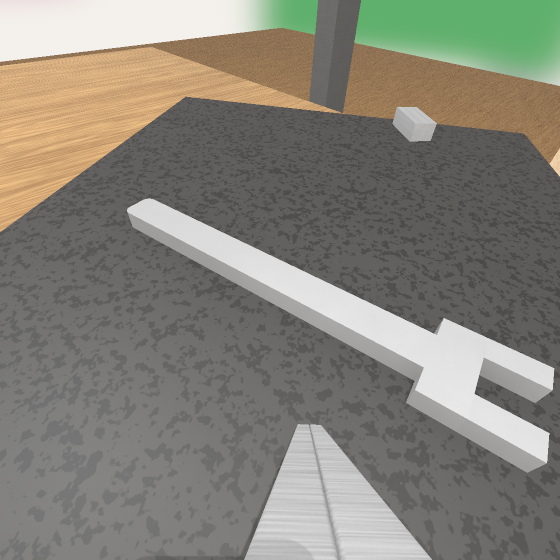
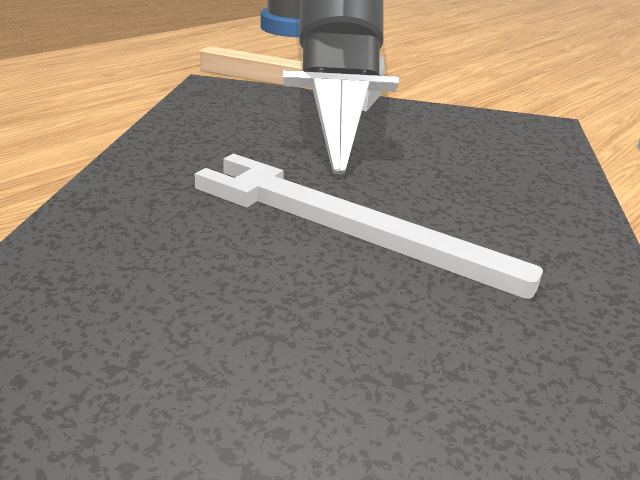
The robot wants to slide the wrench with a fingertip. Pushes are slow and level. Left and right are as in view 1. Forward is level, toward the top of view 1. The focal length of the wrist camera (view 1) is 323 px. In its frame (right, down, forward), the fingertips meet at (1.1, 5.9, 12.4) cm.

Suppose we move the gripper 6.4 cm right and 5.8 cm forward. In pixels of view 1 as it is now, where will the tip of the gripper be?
(426, 317)

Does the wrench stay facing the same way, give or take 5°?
No.

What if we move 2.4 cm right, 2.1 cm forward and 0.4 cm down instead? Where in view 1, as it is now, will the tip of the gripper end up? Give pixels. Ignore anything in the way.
(360, 388)

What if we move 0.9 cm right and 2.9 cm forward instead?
(323, 365)

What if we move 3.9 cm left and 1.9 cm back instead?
(197, 492)

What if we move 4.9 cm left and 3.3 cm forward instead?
(195, 356)
